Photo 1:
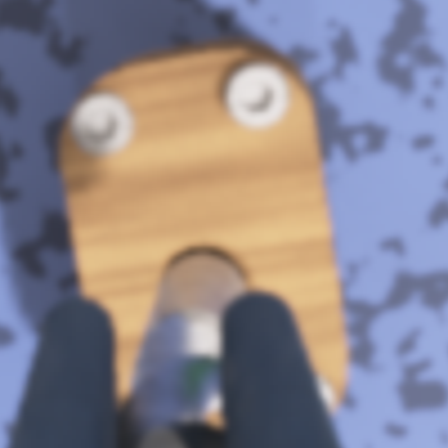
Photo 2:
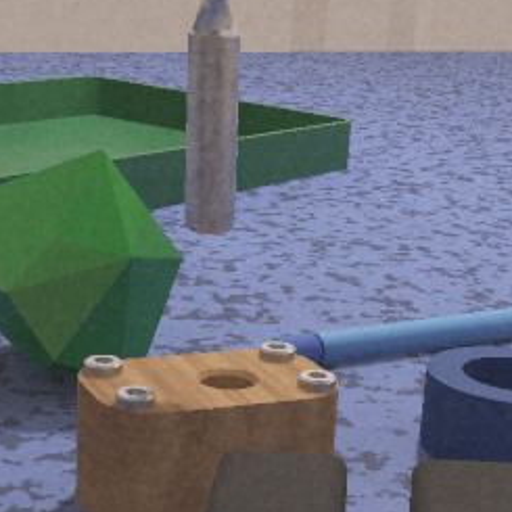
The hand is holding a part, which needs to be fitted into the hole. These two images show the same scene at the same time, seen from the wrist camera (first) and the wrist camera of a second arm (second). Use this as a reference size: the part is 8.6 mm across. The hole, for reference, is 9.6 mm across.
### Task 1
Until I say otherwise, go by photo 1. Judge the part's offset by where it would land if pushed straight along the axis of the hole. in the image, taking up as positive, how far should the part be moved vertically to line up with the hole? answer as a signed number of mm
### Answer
-4 mm
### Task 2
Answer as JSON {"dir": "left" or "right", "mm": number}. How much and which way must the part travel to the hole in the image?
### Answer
{"dir": "left", "mm": 1}
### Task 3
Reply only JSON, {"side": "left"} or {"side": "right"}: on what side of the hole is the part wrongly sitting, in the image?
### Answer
{"side": "right"}
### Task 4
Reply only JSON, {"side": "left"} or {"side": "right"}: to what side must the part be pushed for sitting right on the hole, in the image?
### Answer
{"side": "left"}
